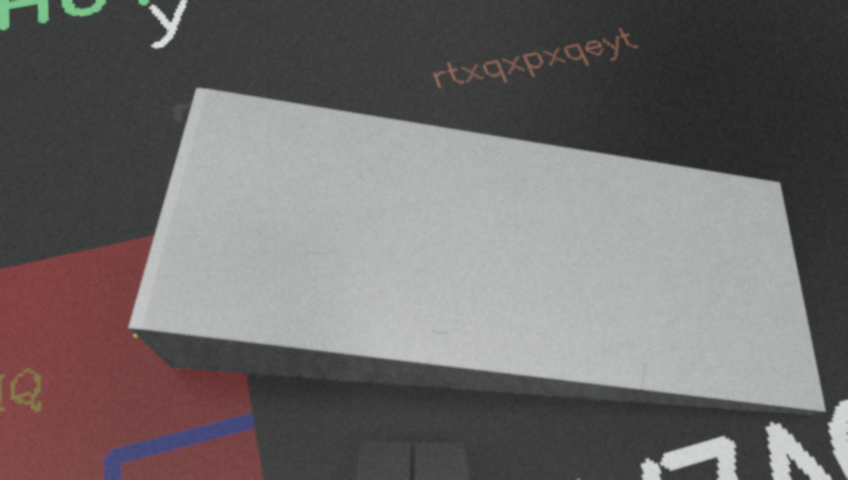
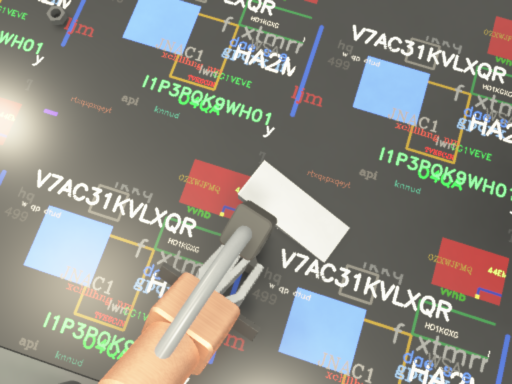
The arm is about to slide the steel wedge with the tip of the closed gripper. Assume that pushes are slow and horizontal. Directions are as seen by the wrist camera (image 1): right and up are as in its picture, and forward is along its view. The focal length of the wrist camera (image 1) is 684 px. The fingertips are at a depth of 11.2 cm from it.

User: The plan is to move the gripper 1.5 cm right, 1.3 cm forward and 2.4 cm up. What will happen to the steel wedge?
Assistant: It slides, and turns counterclockwise by about 15° (seen from above).

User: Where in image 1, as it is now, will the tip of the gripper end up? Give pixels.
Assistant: [496, 316]

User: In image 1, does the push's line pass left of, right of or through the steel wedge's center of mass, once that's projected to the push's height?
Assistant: Right of it

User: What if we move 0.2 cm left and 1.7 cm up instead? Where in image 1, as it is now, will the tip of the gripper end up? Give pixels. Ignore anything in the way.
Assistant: [400, 369]
